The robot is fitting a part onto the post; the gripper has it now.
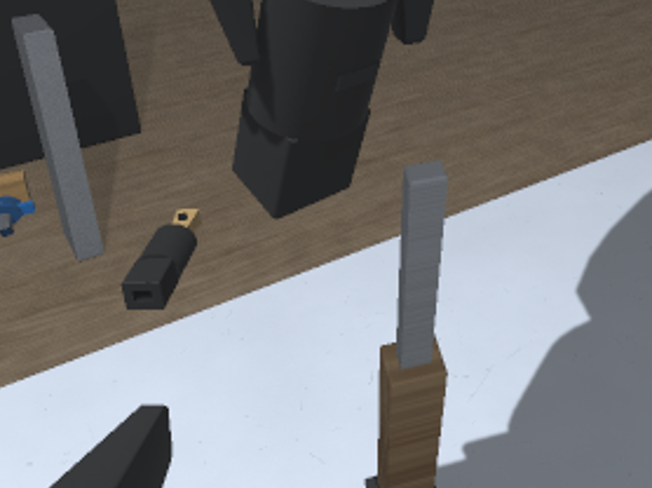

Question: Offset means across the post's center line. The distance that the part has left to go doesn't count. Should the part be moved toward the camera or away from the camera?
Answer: away from the camera
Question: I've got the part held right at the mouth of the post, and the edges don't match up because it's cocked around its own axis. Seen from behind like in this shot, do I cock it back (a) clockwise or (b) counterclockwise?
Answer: a
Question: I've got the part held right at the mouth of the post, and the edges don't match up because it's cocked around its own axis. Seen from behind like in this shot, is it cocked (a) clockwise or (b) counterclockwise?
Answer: b
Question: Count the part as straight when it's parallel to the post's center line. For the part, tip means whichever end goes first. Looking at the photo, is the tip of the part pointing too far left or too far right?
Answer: It's pointing too far left.
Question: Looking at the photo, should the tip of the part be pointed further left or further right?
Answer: It should be pointed further right.
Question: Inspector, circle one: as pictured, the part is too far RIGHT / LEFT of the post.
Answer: Left
